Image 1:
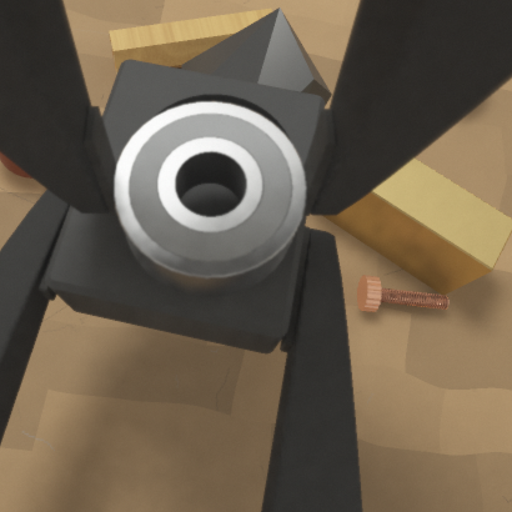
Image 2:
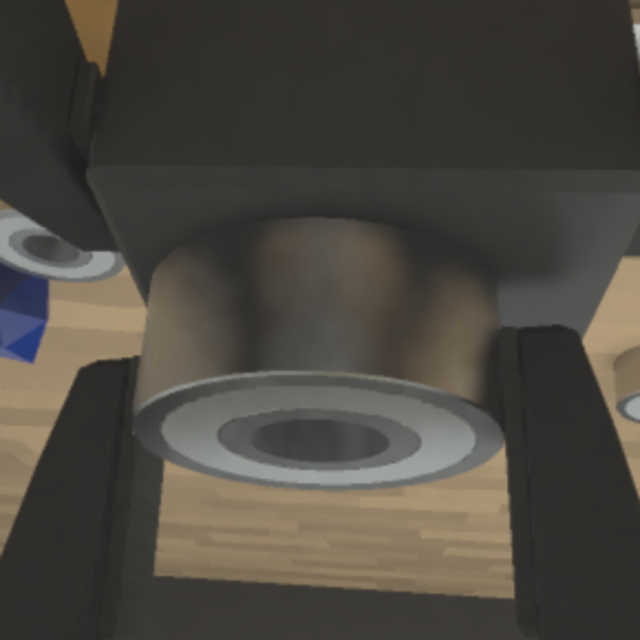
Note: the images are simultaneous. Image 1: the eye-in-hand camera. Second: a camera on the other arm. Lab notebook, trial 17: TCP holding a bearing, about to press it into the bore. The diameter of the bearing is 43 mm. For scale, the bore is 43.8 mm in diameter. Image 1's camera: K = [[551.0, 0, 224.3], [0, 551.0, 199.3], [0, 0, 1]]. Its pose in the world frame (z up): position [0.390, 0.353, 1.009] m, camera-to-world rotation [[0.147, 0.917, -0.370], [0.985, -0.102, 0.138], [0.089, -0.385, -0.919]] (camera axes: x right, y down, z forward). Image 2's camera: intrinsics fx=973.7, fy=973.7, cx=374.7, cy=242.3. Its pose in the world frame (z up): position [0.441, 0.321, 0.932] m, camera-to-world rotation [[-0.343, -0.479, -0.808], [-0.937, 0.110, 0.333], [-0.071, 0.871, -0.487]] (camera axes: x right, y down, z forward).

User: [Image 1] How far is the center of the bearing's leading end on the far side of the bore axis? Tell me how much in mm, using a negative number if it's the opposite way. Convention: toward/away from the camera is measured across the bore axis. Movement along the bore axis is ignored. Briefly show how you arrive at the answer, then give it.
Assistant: Image 1: leading end at (209, 212), bore at (214, 163)
Image 2: leading end at (325, 305), bore at (345, 340)
Let g be the gap along the axis, d the offset away from image 1's camera, and s the offset to the right in image 1
s ≈ -1.0 mm
In image 1 it looks -12.4 mm out along the axis: 0.46 g + 0.89 d + 0.01 s = -12.4
In image 2 it looks -4.4 mm out along the axis: 0.92 g + 0.38 d + 0.09 s = -4.4
Solving: g = 1.4 mm, d = -14.6 mm
Final answer: -14.6
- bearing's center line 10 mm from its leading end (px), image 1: (210, 196)
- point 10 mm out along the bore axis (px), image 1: (214, 144)
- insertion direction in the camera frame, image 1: [-0.03, 0.40, 0.92]
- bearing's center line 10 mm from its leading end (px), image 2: (322, 381)
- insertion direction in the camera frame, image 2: [0.01, -0.87, 0.49]
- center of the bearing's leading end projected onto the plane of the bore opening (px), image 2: (326, 294)
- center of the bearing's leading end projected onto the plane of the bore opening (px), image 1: (209, 215)
